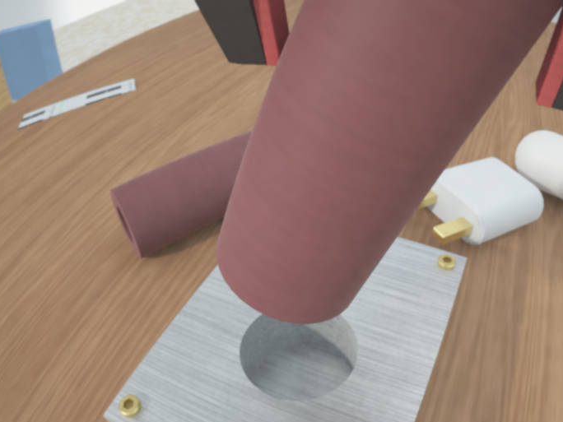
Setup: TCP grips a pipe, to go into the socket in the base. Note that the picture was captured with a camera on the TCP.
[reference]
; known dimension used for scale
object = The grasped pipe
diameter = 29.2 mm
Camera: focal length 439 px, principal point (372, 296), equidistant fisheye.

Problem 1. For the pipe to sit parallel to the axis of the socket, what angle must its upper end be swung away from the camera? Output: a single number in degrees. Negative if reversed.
5

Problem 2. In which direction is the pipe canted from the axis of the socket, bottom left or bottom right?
left

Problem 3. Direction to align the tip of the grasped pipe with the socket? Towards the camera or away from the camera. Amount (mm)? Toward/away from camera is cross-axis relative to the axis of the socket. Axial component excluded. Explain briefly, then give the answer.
Bottom at (289, 261), socket at (298, 347)
Gap along the axis ≈ 29.4 mm
Pushed straight in, it lands at (298, 347)
Its miss has a component of 0.0 px towards the camera
Scale that way ≈ 3.32 px/mm
Offset = 0.0 / 3.32 = 0.0 mm
=> 0.0 mm

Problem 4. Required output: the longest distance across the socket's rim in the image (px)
119

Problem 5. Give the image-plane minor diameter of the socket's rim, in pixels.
97

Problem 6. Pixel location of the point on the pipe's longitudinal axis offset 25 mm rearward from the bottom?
(339, 160)

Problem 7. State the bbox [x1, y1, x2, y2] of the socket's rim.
[239, 302, 358, 400]

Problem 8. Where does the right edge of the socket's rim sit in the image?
(357, 341)

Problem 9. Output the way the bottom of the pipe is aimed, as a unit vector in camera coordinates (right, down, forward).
[-0.44, 0.59, 0.68]

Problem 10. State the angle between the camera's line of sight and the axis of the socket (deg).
35

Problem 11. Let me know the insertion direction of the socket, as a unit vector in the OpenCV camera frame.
[-0.07, 0.66, 0.74]

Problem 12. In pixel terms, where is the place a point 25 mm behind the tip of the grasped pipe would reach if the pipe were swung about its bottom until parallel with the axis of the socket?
(281, 147)
